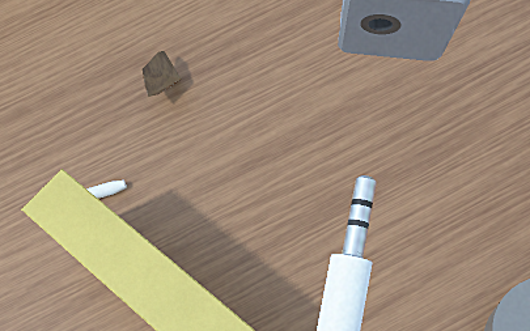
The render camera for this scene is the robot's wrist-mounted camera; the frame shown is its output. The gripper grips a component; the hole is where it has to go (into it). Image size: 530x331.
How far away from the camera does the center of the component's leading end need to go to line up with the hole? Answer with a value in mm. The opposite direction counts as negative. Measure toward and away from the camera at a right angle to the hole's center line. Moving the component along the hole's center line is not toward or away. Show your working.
Leading end at (366, 177), hole at (380, 24)
Gap along the axis ≈ 26.5 mm
Pushed straight in, it lands at (380, 31)
Its miss has a component of 6.6 px farther from the camera
Scale that way ≈ 2.83 px/mm
Offset = 6.6 / 2.83 = 2.3 mm
So: -2.3
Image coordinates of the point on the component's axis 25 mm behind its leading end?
(339, 325)
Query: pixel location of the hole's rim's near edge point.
(381, 18)
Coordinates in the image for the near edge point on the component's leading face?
(367, 175)
